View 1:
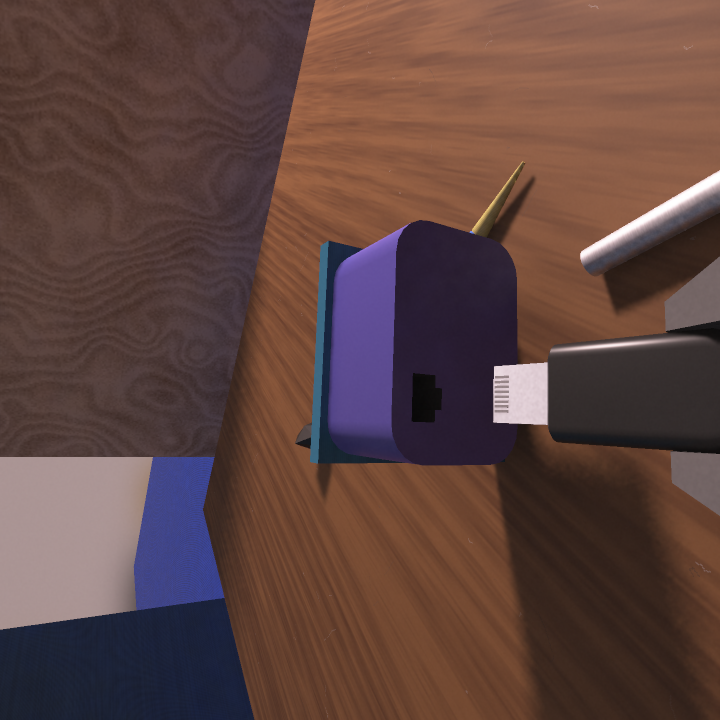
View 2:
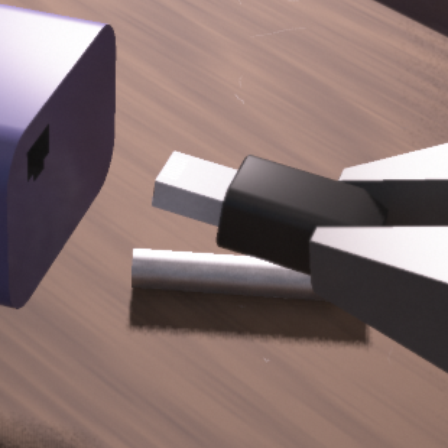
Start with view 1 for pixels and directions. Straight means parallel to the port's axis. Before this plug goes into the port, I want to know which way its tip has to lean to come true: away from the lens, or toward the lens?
Away from the lens
